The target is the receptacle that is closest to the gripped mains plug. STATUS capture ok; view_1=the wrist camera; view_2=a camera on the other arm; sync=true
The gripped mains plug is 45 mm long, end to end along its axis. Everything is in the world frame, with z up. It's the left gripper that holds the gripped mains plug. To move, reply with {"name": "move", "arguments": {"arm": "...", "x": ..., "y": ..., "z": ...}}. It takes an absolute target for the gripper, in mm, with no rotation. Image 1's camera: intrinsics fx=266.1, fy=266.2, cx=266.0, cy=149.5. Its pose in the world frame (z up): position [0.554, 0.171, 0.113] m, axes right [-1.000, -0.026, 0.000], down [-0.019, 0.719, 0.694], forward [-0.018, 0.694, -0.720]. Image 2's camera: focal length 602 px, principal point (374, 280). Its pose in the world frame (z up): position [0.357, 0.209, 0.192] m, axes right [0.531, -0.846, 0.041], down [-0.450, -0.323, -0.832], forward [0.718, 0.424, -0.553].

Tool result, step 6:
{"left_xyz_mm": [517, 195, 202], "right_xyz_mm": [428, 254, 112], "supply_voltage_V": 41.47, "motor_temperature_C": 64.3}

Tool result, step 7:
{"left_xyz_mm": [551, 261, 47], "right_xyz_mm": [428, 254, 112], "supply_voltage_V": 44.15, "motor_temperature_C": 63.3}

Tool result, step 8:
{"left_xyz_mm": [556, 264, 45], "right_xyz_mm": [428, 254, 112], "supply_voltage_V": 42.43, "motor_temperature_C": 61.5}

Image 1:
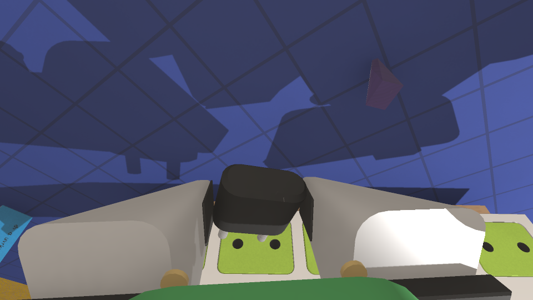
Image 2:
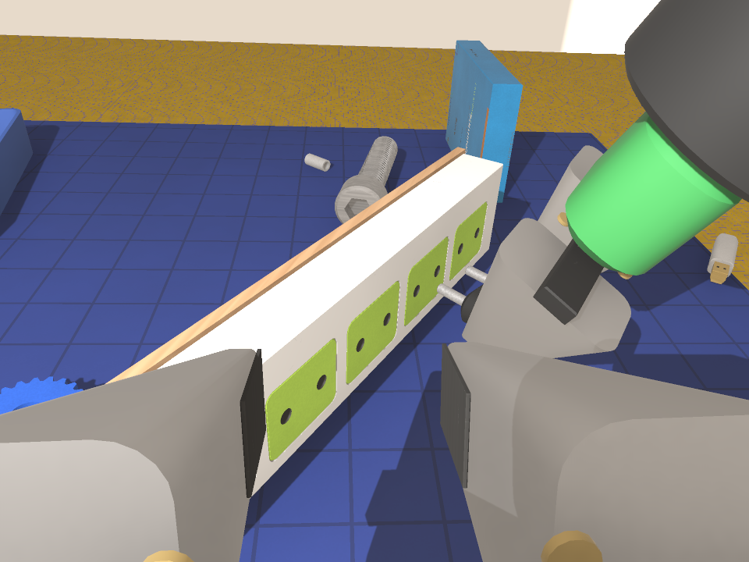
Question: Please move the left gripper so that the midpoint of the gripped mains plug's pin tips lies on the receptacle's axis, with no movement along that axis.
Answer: {"name": "move", "arguments": {"arm": "left", "x": 549, "y": 264, "z": 44}}
